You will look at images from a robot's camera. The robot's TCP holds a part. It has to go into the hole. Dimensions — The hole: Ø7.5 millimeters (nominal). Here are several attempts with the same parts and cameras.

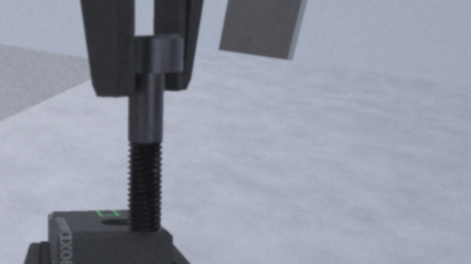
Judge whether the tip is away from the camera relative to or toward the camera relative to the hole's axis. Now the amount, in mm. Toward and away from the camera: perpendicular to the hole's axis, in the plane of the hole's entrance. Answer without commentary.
Toward, 10 mm
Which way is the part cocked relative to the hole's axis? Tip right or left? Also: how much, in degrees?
0°
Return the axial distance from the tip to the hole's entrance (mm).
0 mm

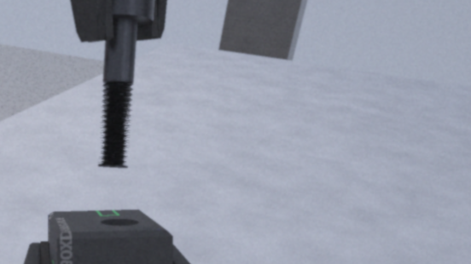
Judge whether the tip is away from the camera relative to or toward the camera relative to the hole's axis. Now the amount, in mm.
0 mm
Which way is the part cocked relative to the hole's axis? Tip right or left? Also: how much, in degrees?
Left, 3°
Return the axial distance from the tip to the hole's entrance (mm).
11 mm

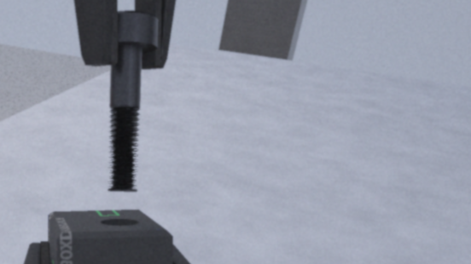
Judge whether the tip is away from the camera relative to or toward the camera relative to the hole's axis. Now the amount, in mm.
0 mm
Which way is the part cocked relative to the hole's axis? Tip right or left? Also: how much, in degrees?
Left, 1°
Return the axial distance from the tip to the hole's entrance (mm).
6 mm

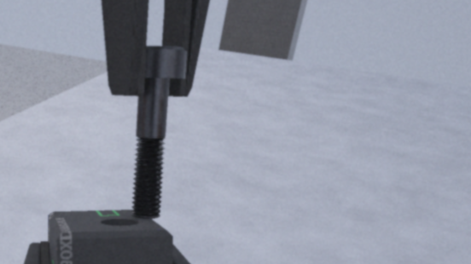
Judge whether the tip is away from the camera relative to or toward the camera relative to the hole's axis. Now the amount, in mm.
Away, 5 mm
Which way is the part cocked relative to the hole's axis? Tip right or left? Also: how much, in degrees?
Left, 2°
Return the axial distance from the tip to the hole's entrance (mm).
0 mm

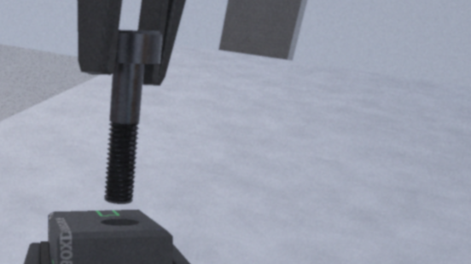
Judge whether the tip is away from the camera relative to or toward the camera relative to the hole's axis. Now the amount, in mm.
Away, 5 mm
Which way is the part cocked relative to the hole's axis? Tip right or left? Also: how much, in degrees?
Left, 4°
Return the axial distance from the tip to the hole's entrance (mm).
3 mm

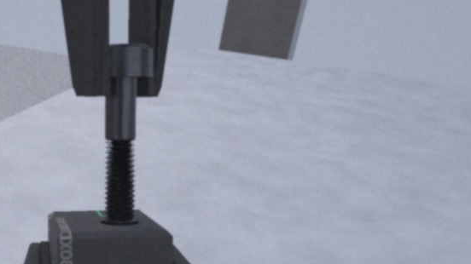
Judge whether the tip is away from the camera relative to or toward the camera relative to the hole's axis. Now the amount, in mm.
0 mm
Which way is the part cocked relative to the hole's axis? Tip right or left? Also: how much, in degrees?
0°
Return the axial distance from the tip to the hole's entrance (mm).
0 mm

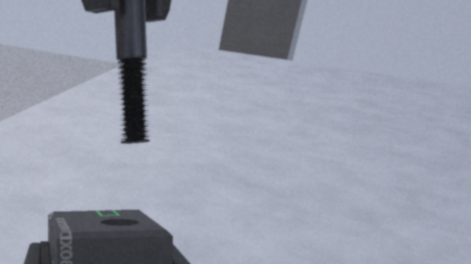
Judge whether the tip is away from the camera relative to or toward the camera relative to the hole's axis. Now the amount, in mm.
Away, 3 mm
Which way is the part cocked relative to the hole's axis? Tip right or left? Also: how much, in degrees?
Right, 3°
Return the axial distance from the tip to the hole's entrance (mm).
15 mm
